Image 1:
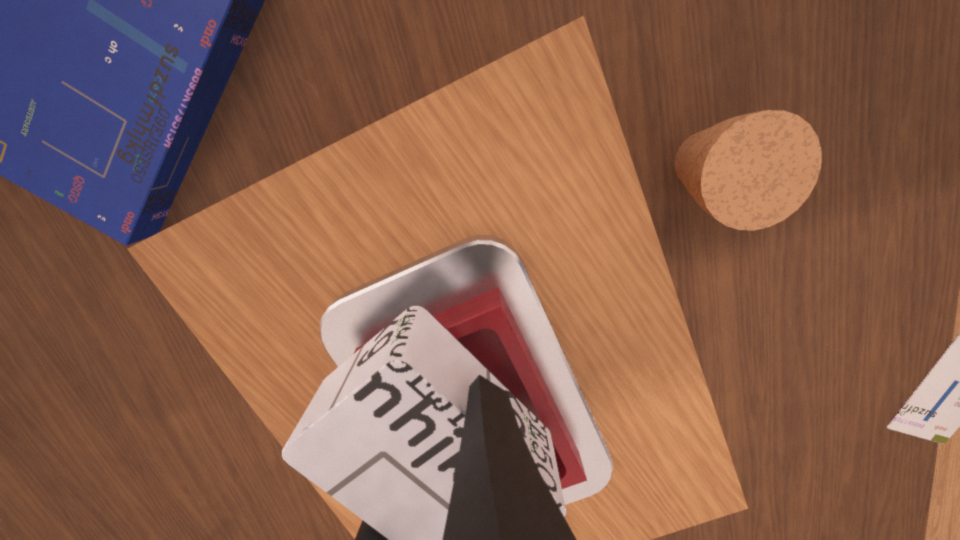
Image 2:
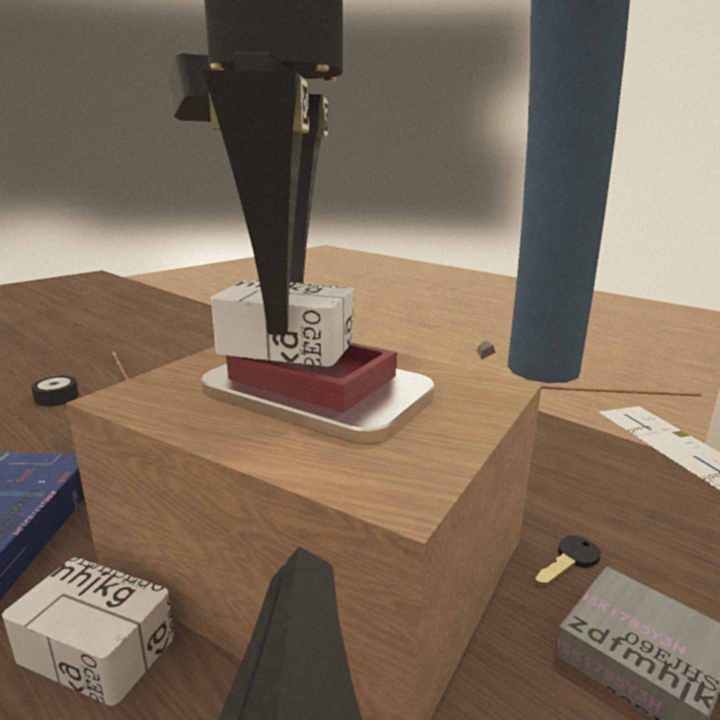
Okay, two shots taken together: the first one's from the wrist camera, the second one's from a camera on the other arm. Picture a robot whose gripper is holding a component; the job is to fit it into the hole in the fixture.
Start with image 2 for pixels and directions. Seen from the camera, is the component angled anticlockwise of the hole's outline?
Yes

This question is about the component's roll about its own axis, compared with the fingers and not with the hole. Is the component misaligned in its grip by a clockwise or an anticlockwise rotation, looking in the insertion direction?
Clockwise

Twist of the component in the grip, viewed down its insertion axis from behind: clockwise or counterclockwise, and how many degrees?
Clockwise 12°

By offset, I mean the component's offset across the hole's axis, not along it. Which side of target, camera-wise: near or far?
Far.

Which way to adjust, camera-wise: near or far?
Near.

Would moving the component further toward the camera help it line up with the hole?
Yes

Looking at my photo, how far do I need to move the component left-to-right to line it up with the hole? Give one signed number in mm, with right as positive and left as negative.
+12.1 mm
